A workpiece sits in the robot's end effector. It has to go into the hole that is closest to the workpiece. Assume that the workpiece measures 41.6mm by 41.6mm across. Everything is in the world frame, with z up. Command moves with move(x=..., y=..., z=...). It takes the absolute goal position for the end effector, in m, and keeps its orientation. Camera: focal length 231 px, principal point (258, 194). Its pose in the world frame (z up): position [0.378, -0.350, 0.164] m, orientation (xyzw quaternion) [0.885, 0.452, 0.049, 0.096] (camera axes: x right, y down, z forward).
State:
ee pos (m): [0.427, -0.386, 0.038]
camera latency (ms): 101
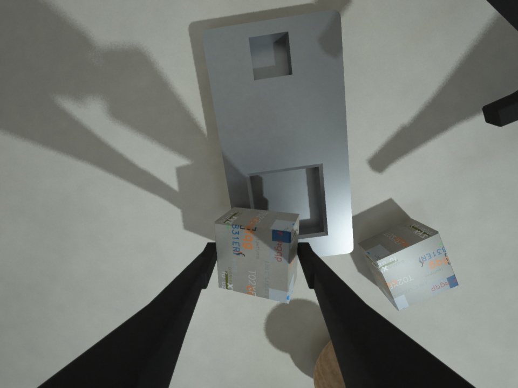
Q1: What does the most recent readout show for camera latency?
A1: 101 ms
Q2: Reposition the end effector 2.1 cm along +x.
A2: move(x=0.448, y=-0.386, z=0.038)
